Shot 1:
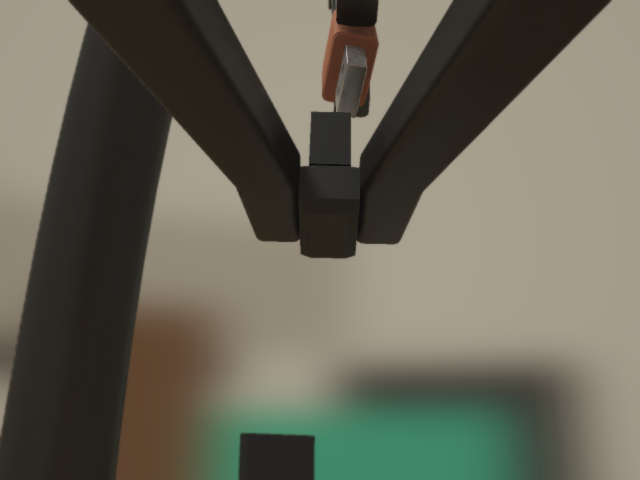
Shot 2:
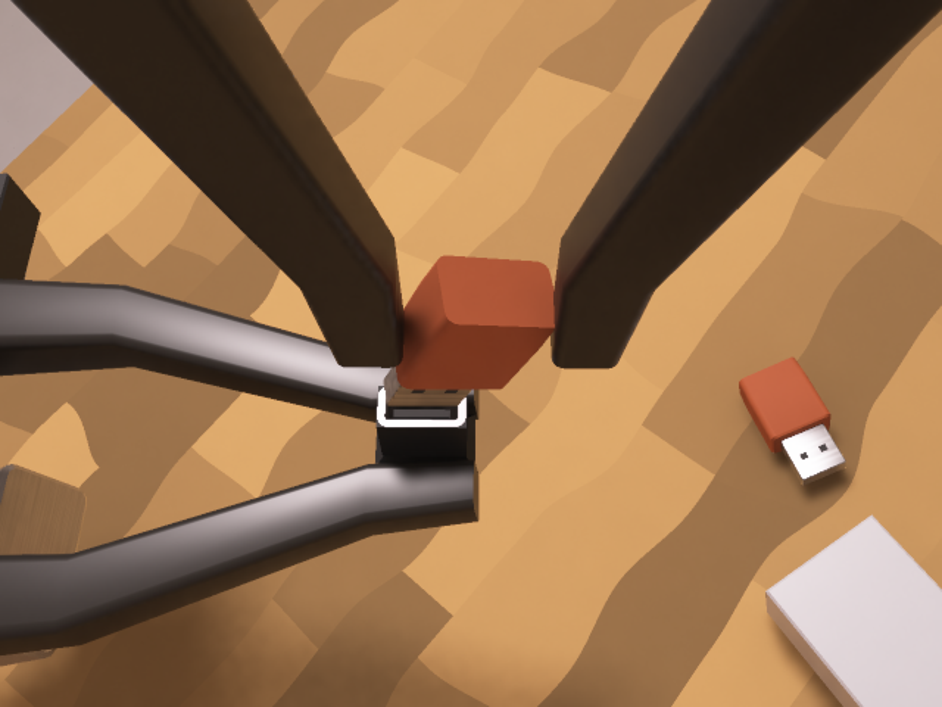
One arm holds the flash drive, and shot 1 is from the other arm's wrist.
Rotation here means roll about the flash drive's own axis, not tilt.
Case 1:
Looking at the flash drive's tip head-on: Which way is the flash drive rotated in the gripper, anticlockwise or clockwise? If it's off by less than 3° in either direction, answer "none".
Clockwise
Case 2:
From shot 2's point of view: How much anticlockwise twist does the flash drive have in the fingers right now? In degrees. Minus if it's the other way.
10.3
